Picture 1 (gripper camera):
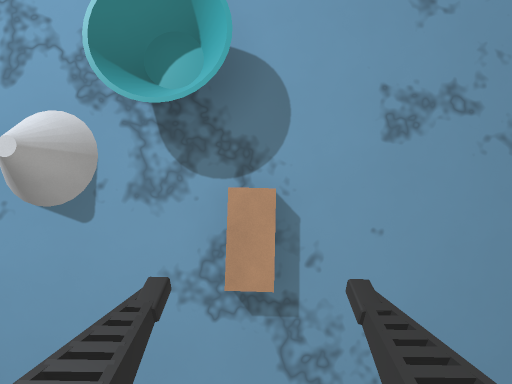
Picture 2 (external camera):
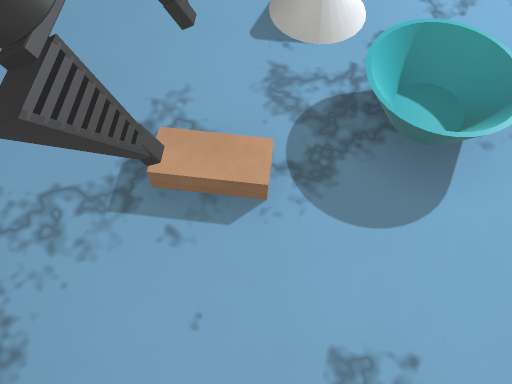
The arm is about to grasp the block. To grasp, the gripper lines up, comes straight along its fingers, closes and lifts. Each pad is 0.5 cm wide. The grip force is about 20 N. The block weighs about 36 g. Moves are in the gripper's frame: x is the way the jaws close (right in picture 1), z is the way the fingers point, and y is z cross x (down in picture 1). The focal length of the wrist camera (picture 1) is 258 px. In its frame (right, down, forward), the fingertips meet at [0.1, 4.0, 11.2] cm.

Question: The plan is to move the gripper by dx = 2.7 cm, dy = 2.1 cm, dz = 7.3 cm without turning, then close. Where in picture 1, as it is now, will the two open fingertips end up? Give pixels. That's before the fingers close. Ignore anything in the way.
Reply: [243, 230] and [348, 231]

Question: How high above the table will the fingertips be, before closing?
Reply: 0.7 cm

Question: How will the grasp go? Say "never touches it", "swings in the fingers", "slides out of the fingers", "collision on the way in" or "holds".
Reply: collision on the way in
